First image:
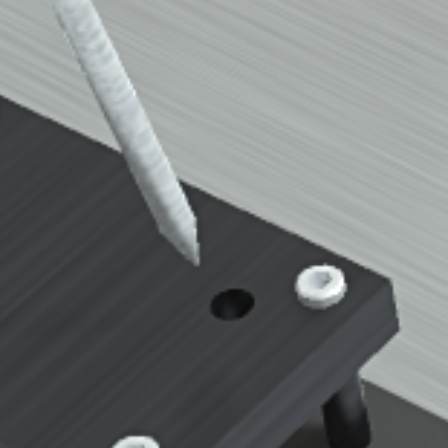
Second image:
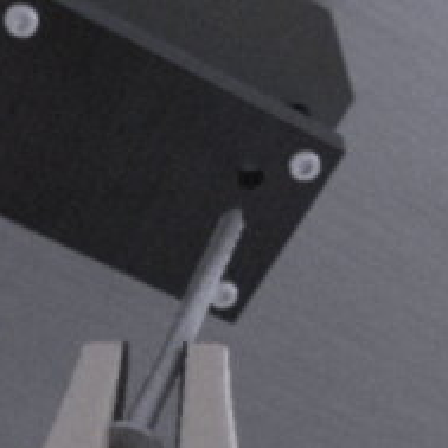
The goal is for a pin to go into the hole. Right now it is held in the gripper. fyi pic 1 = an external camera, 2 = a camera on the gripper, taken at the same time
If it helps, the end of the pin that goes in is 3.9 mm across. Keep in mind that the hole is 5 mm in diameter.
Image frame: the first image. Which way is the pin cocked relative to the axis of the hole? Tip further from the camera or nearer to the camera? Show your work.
If it were straight, the pin would be seen about 48° from end-on
It's seen about 53° from end-on
Its tail end leans 53 - 48 = 5° further from the camera, so its tip points nearer to the camera
Final answer: nearer
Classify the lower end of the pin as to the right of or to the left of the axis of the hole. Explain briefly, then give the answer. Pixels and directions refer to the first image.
Tip at (196, 263), hole at (232, 304)
Gap along the axis ≈ 8.2 mm
Pushed straight in, it lands at (208, 318)
Its miss has a component of 25.5 px to the left
Scale that way ≈ 9.22 px/mm
Offset = 25.5 / 9.22 = 2.8 mm
Final answer: left
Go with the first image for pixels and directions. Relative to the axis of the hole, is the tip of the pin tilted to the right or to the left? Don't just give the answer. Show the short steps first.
Tip at (196, 263)
30 mm back along its center line: (94, 52)
If it were straight, that would be at (149, 50)
The difference has a component of 53.9 px to the left
At about 9.85 px/mm, that's 53.9 / 9.85 = 5.5 mm
Its tail end leans asin(5.5 / 30) = 11° that way, so its tip points to the right
Final answer: right
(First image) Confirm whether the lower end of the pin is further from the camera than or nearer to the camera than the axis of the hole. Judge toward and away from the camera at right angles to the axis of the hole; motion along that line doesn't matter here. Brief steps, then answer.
The first image: tip at (196, 263), hole at (232, 304)
The second image: tip at (238, 208), hole at (249, 176)
Let g be the gap along the axis, d the offset away from the first image's camera, and s the offset to the right in the first image
s ≈ -2.8 mm
In the first image it looks 5.1 mm out along the axis: 0.73 g + 0.68 d = 5.1
In the second image it looks 5.4 mm out along the axis: 0.42 g - 0.86 d - 0.3 s = 5.4
Solving: g = 8.2 mm, d = -1.3 mm
Final answer: nearer
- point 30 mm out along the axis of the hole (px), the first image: (187, 97)
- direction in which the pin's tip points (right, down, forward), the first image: [0.28, 0.78, 0.56]
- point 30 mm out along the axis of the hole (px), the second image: (252, 258)
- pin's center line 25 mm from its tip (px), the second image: (206, 279)
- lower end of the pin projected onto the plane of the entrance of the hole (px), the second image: (238, 187)
